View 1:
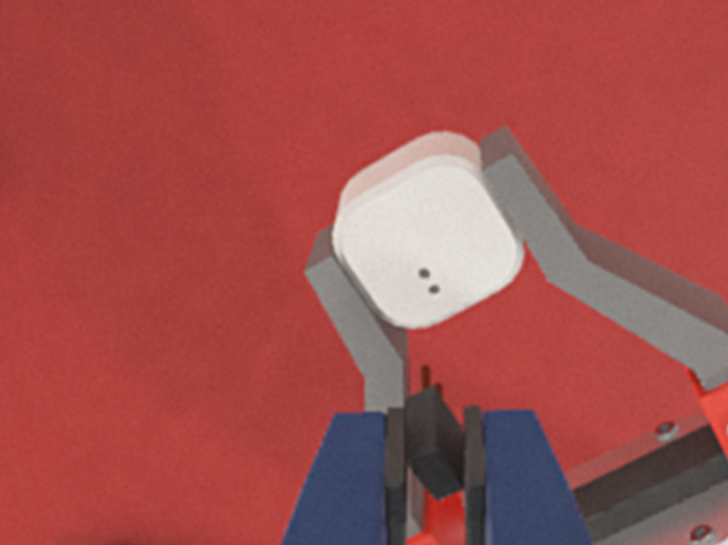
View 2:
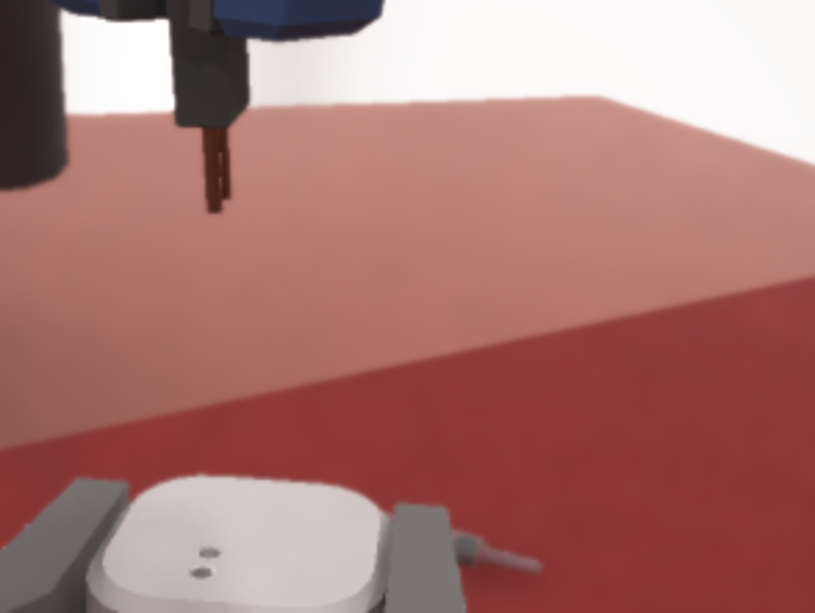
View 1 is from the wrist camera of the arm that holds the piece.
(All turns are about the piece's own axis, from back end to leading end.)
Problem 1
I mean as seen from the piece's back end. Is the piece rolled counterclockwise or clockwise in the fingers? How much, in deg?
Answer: 29 degrees counterclockwise
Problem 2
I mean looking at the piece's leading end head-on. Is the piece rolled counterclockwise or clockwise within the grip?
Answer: clockwise
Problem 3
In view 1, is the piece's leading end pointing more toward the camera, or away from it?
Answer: away
